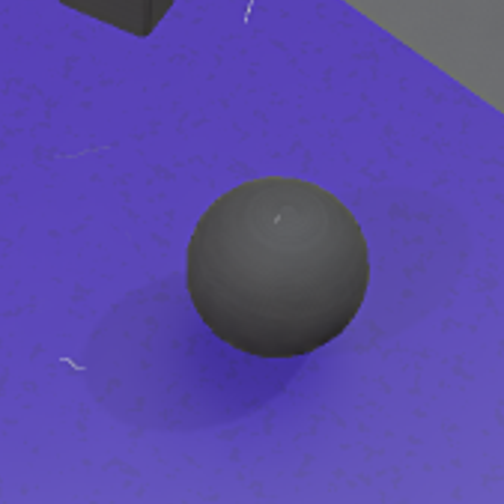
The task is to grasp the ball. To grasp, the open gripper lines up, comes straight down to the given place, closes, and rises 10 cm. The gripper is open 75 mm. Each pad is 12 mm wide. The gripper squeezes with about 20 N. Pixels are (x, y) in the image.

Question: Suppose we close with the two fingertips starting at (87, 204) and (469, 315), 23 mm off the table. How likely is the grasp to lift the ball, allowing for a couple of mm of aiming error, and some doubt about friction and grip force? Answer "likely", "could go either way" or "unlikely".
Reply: could go either way
